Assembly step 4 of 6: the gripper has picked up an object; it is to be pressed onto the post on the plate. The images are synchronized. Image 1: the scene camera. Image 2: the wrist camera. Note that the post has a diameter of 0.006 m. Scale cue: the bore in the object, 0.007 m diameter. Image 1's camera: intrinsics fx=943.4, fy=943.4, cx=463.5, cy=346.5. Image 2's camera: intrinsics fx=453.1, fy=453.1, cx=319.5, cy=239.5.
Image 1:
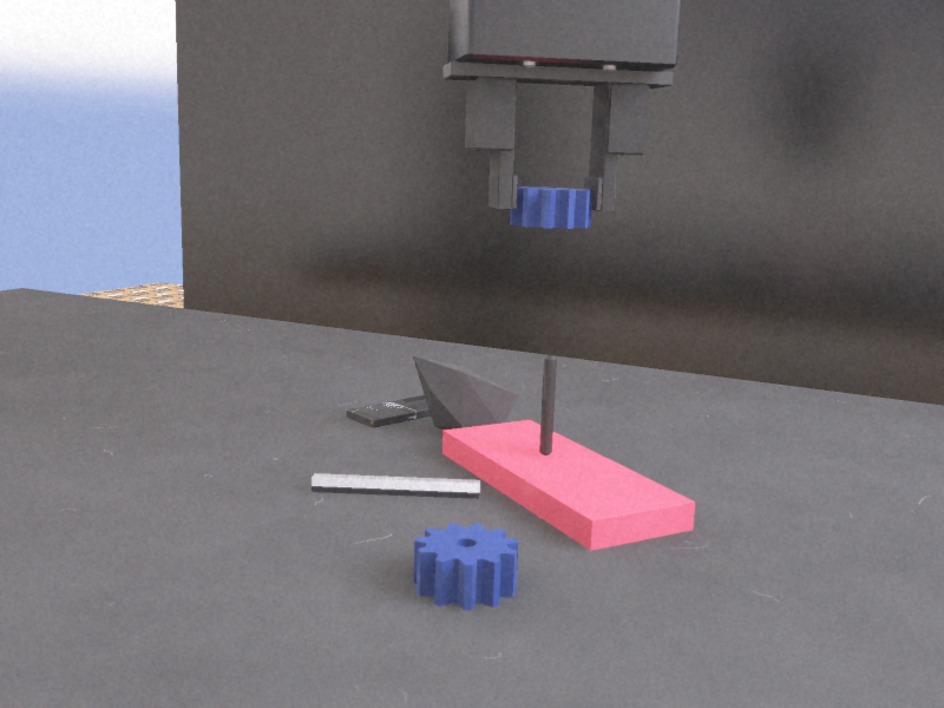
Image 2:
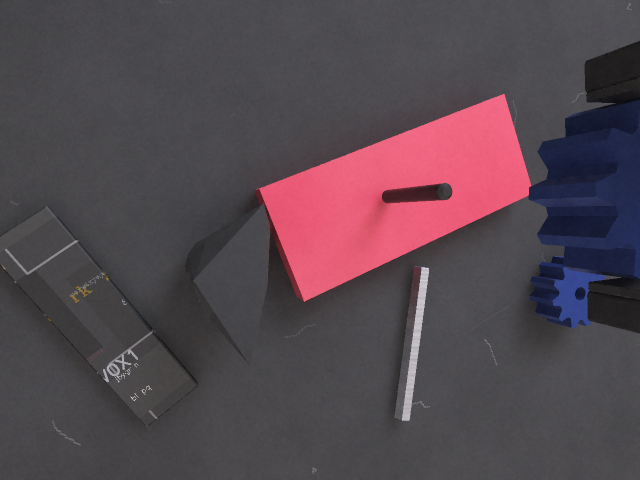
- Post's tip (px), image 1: x=550, y=355
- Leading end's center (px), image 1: x=549, y=225
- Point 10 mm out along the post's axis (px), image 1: x=551, y=334
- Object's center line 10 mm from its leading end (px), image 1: x=550, y=202
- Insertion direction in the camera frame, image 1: [-0.03, 0.98, 0.20]
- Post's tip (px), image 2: x=447, y=191
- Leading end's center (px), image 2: x=594, y=192
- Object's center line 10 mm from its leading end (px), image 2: x=638, y=190
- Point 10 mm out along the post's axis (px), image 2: x=464, y=189
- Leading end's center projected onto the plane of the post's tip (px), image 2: x=444, y=200
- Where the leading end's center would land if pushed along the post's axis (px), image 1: x=543, y=355
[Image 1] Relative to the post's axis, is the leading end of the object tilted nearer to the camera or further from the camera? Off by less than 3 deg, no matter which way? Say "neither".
neither
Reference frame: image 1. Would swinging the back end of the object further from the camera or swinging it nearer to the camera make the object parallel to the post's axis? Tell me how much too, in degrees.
0 deg
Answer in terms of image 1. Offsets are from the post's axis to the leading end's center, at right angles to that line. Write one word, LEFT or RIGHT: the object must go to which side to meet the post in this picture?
RIGHT
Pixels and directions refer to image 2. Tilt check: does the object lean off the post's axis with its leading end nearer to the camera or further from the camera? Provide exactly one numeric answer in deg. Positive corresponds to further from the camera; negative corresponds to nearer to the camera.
0
